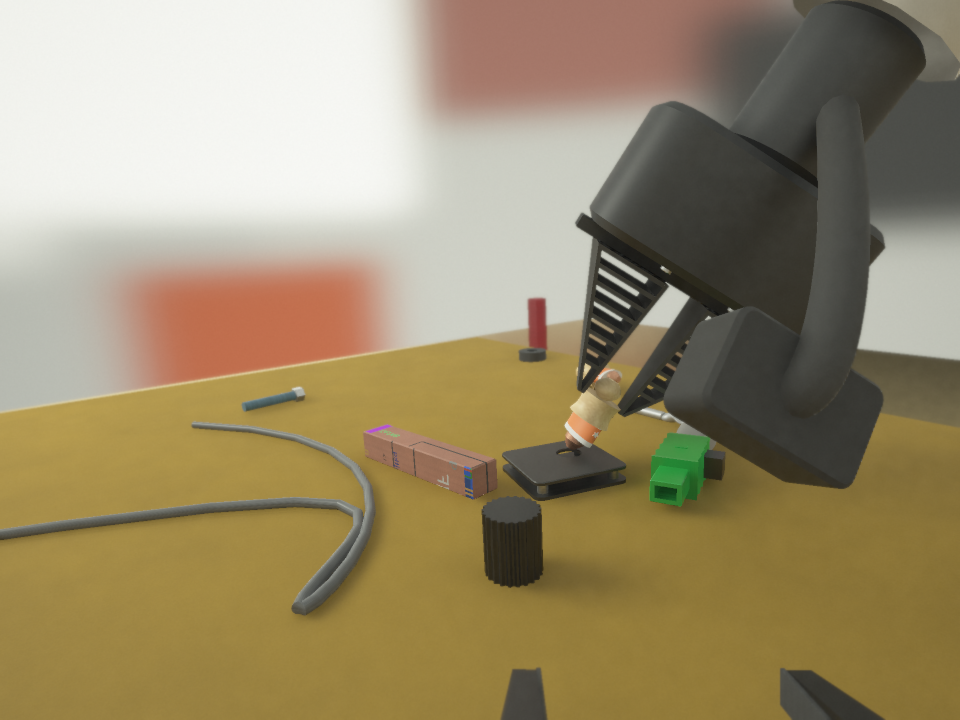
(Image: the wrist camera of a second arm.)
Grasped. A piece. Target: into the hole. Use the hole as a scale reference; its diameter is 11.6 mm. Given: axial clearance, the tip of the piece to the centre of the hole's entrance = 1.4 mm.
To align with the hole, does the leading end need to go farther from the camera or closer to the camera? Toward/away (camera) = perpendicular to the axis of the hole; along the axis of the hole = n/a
Closer
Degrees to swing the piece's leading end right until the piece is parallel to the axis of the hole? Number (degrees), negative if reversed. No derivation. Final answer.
33
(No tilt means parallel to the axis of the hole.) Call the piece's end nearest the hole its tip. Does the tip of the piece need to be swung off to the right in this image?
Yes.
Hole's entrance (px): (568,452)
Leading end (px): (569,447)
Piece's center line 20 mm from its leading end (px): (591,414)
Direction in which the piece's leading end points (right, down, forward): [-0.51, 0.84, 0.19]
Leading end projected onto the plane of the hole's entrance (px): (569,450)
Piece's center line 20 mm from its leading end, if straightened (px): (569,408)
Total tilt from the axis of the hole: 33°
